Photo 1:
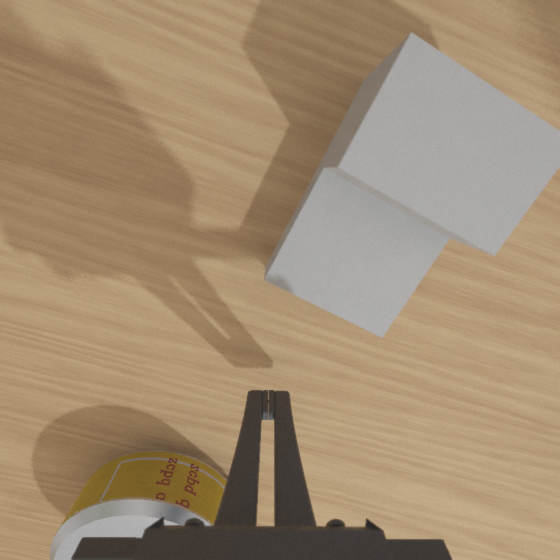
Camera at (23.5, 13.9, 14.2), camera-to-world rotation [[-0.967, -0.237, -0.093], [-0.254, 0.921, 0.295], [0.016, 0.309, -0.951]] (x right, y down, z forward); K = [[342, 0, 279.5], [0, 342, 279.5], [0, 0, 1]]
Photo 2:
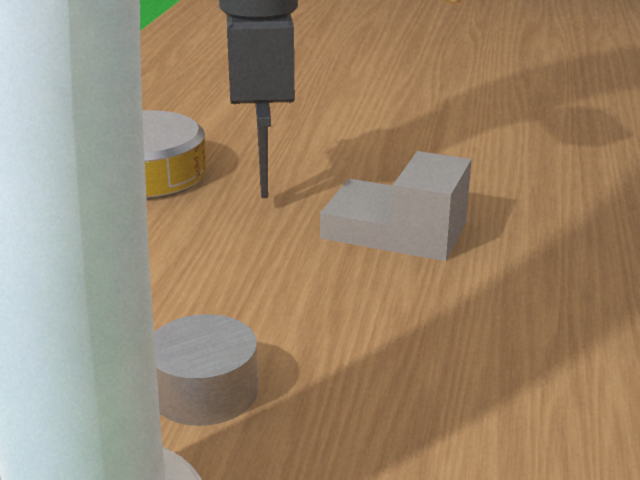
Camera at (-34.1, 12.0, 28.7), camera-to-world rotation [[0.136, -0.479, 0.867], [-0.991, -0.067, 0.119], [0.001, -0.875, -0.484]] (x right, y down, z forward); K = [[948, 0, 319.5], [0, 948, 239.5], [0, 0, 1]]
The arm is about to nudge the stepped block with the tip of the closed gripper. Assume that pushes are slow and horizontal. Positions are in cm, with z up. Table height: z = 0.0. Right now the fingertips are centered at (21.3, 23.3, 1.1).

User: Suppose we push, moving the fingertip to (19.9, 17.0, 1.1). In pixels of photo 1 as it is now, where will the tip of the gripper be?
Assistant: (341, 271)

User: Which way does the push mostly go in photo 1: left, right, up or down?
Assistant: up

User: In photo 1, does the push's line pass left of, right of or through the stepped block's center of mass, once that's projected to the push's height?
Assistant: Through it

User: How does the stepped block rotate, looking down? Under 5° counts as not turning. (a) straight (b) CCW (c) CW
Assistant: a
